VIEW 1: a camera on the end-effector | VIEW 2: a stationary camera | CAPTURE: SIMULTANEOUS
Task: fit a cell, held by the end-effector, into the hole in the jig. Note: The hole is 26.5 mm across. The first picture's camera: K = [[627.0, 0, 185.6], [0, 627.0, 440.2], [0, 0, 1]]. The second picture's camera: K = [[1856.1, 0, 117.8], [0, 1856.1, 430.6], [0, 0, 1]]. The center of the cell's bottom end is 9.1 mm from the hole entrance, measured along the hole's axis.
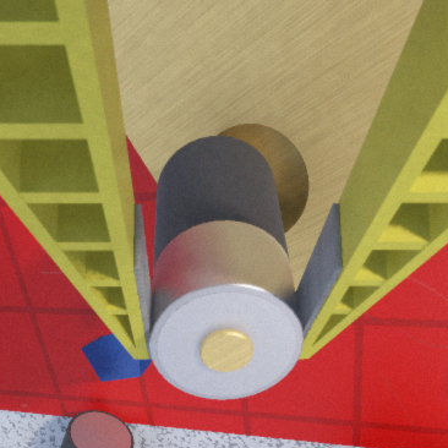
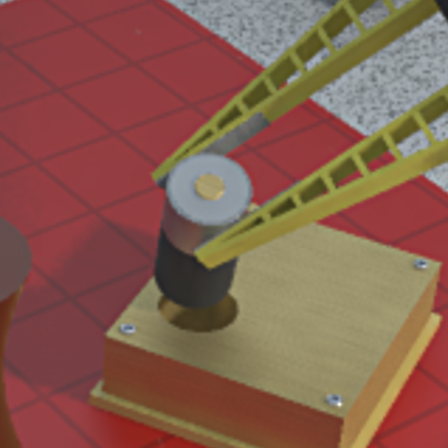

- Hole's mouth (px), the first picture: (251, 186)
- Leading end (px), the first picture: (215, 194)
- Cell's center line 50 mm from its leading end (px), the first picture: (226, 348)
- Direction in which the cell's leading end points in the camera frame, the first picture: [-0.01, -0.77, 0.64]
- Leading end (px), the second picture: (193, 274)
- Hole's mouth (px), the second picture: (198, 307)
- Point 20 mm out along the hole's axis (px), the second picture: (203, 257)
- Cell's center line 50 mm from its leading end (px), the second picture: (209, 188)
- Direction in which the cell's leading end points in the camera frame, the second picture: [-0.06, 0.45, 0.89]
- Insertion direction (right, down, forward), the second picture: [-0.05, 0.75, 0.66]
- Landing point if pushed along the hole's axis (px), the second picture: (191, 296)
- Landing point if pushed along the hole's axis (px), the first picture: (227, 180)

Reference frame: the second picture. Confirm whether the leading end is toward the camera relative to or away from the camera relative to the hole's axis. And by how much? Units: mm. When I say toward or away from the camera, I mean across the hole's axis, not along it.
Away, 5.1 mm

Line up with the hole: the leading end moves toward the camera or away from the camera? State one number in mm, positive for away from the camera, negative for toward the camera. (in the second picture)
-5.1

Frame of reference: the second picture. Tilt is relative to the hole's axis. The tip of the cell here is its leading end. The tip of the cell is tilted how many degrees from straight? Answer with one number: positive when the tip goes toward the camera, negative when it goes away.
-22°

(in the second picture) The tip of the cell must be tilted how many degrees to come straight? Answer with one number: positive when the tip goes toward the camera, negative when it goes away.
+22°

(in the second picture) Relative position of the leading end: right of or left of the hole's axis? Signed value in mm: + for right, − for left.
-2.5

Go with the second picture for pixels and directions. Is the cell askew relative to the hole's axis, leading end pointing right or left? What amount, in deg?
Left, 3 degrees

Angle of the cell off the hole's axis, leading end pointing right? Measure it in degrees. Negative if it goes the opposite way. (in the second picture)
-3
